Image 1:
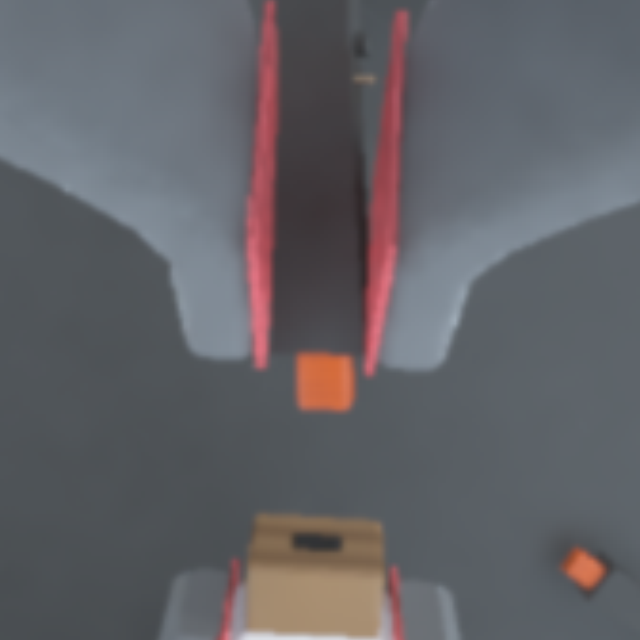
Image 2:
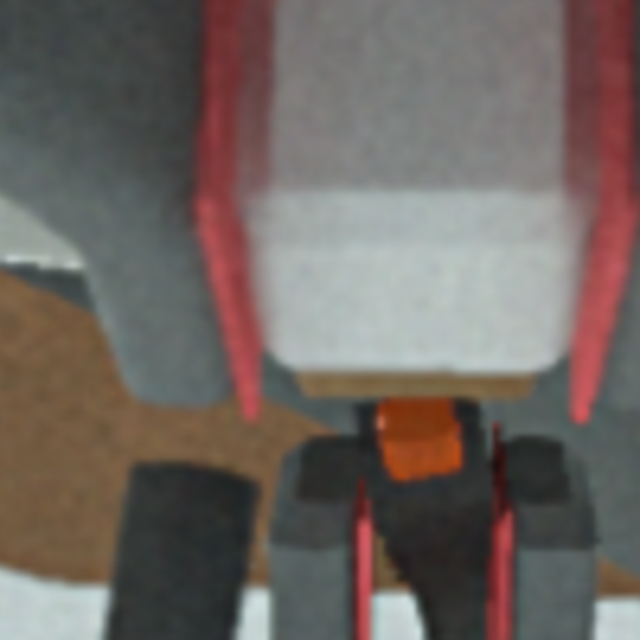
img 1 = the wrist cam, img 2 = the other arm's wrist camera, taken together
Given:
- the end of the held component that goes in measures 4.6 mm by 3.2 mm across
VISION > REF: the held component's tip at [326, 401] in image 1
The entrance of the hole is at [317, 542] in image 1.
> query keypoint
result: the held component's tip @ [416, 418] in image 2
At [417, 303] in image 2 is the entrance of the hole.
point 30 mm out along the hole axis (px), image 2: [416, 479]

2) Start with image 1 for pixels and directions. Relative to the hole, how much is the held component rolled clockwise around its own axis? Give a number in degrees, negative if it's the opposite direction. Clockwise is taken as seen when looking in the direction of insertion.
8.4

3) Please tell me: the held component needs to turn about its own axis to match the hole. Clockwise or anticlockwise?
anticlockwise
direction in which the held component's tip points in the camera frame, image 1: [0.02, 0.91, 0.41]

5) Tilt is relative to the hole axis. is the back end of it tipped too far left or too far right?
left

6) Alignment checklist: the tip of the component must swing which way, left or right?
left
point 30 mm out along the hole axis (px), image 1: [337, 218]
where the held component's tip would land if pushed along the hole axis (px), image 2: [416, 326]
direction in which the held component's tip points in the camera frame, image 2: [-0.07, -0.32, -0.95]
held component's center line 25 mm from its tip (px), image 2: [444, 544]

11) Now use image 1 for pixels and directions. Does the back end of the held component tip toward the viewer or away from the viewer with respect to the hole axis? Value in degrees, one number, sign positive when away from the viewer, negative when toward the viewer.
-1.3
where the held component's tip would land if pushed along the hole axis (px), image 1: [317, 548]
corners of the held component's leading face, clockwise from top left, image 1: [303, 393], [354, 395], [349, 410], [296, 408]

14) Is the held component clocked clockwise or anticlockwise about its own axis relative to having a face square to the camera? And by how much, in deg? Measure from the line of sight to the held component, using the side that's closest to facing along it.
Unclear from this view: probably between 14.0 deg clockwise and 20.0 deg anticlockwise. A closer look or another angle would help.
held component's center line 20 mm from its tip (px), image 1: [319, 168]

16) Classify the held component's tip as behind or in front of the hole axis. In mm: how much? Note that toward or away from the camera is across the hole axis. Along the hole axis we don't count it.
1.3 mm in front
